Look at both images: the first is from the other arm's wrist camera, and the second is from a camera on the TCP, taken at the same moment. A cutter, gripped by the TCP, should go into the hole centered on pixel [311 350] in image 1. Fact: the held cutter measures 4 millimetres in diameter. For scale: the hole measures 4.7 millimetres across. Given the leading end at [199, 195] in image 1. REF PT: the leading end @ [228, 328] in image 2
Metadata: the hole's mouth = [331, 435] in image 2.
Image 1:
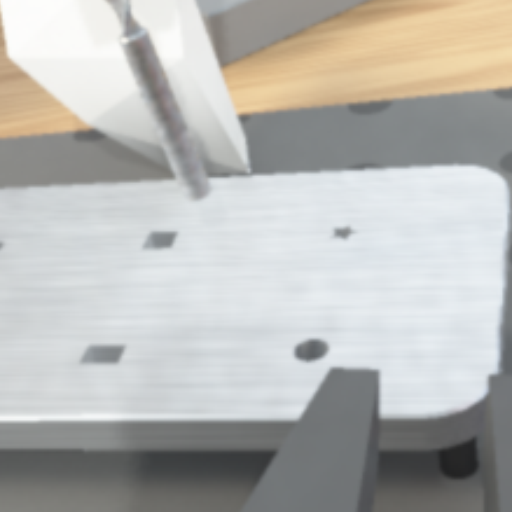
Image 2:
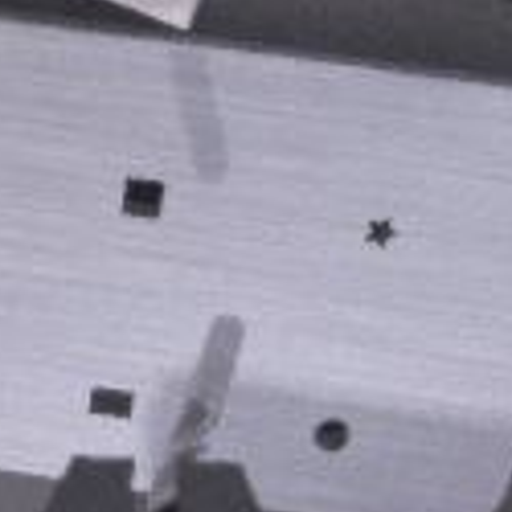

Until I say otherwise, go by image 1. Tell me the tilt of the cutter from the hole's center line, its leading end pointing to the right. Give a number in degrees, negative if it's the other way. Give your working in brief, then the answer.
Leading end at [199, 195]
20 mm back along its center line: [144, 63]
If it were straight, that would be at [165, 60]
The difference has a component of 21.3 px to the left
At about 7.87 px/mm, that's 21.3 / 7.87 = 2.7 mm
Its tail end leans asin(2.7 / 20) = 8° that way, so its leading end points to the right
Final answer: 8

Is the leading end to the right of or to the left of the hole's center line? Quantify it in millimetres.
left, 10.0 mm

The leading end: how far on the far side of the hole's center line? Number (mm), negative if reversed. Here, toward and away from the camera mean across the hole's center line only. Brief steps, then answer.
Image 1: leading end at [199, 195], hole at [311, 350]
Image 2: leading end at [228, 328], hole at [331, 435]
Let g be the gap along the axis, d the offset away from image 1's camera, and s the offset to the right in image 1
s ≈ -10.0 mm
In image 1 it looks 24.0 mm out along the axis: 0.8 g + 0.6 d + 0.03 s = 24.0
In image 2 it looks -14.1 mm out along the axis: 0.47 g - 0.88 d + 0.02 s = -14.1
Solving: g = 13.2 mm, d = 22.9 mm
Final answer: 22.9
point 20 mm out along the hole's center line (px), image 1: [284, 218]
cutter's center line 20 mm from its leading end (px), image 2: [203, 400]
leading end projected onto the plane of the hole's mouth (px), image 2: [226, 286]
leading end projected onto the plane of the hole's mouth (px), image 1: [219, 273]
